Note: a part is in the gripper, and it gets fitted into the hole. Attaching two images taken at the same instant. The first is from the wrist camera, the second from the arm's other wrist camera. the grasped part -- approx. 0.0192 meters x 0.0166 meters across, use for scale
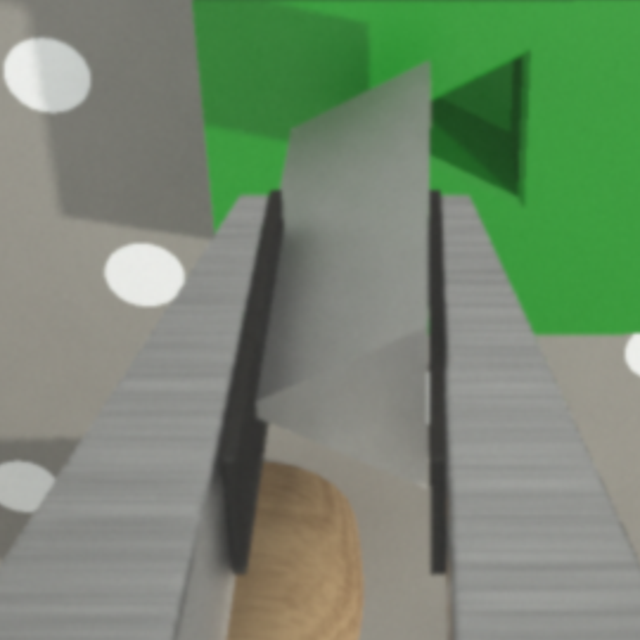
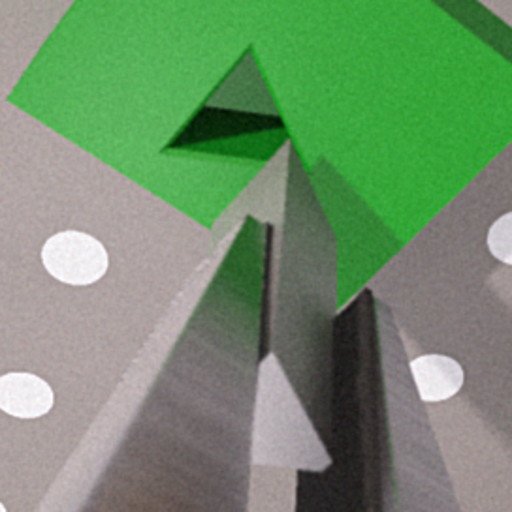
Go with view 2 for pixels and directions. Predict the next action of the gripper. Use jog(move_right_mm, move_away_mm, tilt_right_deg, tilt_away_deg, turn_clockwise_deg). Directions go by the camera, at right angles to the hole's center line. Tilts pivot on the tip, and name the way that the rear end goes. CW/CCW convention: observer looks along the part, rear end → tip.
jog(-7.5, -8.9, 0, 0, 0)
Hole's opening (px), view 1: x=472, y=131
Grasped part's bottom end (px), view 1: x=383, y=129
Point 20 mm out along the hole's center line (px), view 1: x=478, y=230
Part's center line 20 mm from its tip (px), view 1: x=376, y=232
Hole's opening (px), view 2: x=240, y=125
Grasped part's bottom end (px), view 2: x=279, y=201
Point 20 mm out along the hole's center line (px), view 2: x=226, y=197
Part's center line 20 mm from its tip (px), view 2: x=272, y=284
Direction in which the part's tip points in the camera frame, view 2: [-0.01, -0.46, 0.89]
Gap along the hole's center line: 0.56 cm
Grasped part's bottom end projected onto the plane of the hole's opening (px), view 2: x=281, y=181
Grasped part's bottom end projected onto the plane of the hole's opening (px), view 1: x=384, y=104
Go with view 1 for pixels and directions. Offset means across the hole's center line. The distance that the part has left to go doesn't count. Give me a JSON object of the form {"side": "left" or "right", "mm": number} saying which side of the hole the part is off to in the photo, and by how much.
{"side": "left", "mm": 10.9}
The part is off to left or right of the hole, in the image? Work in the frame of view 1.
Left
